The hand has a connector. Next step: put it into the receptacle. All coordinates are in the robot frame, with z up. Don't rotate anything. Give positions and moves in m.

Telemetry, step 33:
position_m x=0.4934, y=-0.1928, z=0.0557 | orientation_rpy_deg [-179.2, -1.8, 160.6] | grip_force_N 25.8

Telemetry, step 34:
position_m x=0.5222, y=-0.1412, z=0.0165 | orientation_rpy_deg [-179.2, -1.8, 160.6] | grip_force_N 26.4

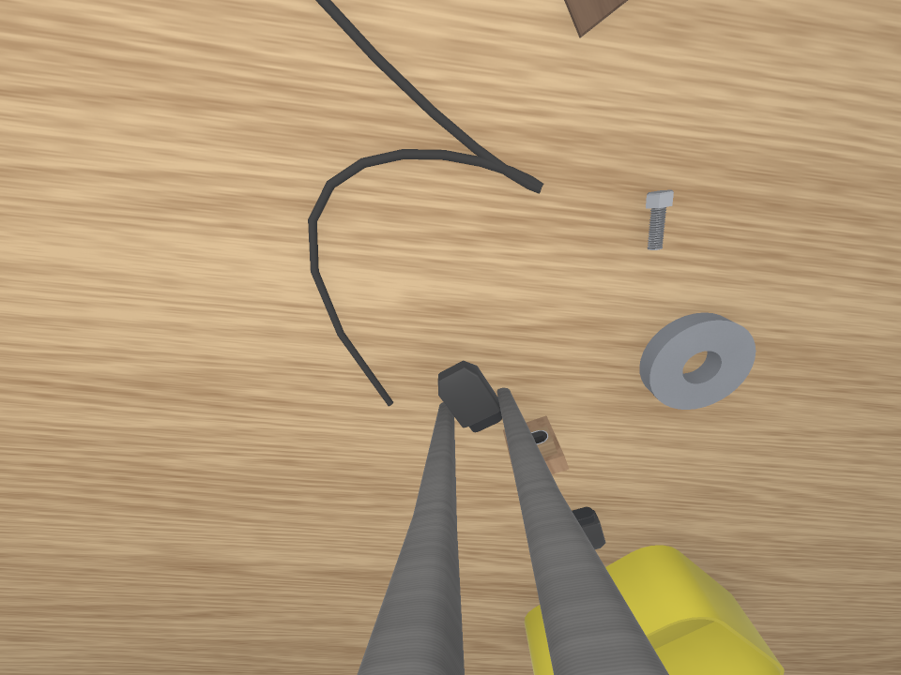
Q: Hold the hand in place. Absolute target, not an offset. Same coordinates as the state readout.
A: x=0.5222, y=-0.1412, z=0.0165
